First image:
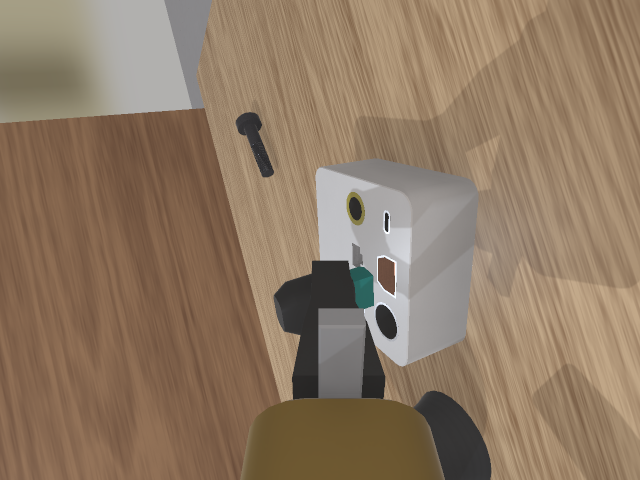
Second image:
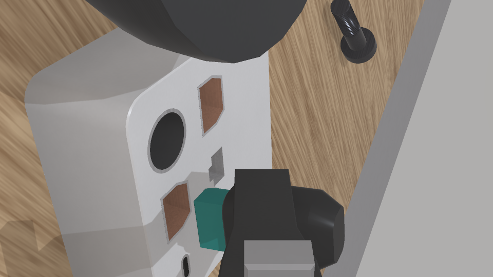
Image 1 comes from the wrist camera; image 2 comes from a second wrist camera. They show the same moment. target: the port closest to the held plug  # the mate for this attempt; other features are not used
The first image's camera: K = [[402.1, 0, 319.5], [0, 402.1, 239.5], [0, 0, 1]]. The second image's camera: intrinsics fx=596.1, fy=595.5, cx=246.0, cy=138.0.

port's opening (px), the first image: [386, 274]
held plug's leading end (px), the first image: [366, 283]
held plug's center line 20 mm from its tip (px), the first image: [324, 297]
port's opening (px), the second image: [177, 208]
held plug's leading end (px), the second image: [206, 213]
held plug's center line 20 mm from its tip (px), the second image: [269, 223]
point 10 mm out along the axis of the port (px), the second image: [205, 217]
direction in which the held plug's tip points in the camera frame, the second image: [-0.91, -0.09, 0.40]
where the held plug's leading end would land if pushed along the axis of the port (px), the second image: [177, 204]
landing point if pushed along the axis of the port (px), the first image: [386, 277]
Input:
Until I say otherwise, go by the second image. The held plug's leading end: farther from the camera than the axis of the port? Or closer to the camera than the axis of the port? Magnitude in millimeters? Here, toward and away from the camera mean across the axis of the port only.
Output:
1.0 mm closer
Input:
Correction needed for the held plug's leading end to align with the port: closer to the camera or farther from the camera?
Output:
farther
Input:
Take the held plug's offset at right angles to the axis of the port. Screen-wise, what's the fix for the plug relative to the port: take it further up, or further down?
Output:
Take it further down on the screen.
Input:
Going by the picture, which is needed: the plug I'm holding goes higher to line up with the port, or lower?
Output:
lower
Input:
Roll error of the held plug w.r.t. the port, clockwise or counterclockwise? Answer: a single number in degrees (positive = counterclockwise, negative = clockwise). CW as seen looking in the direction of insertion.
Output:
-6
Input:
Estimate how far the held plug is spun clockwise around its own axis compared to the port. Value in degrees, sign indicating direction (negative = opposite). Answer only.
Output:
6
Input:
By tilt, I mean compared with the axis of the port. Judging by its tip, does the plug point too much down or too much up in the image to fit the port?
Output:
down
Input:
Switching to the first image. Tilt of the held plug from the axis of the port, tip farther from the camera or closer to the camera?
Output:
closer
